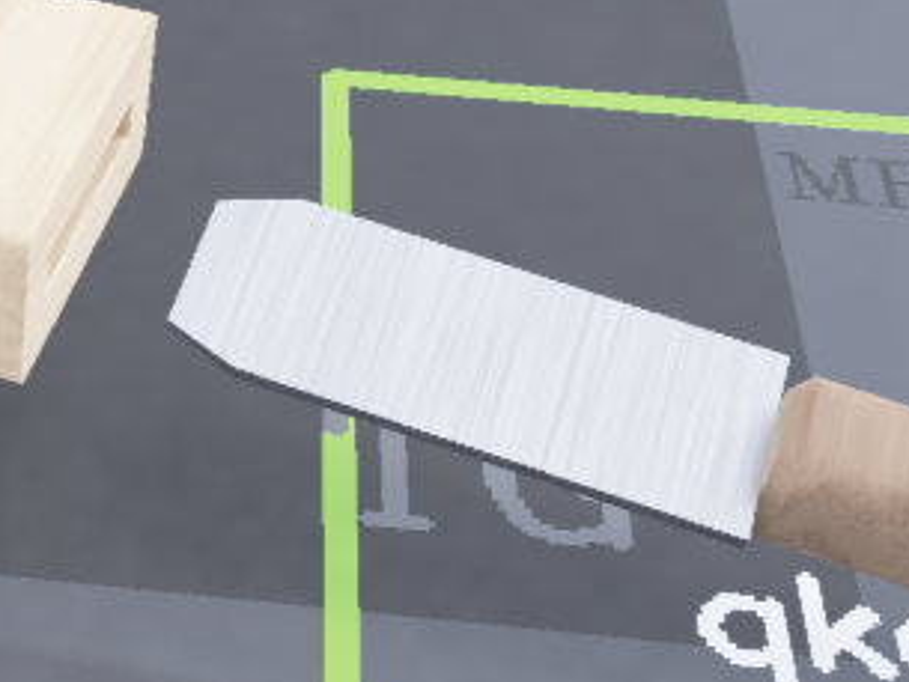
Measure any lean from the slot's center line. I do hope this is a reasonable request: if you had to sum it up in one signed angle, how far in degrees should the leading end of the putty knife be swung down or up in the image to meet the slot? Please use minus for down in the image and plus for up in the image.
-4.1°
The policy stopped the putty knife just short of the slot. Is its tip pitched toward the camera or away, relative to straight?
Its tip is pitched toward the camera.
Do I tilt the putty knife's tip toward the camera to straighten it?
No.
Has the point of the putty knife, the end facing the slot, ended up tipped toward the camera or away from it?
Toward the camera
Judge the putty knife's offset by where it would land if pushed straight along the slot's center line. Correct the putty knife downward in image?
No
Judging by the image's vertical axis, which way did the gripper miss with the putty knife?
Down
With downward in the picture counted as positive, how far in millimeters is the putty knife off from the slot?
+4 mm
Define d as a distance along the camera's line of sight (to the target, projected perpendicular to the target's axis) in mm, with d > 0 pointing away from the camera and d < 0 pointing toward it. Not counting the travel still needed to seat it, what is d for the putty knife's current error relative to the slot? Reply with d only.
10
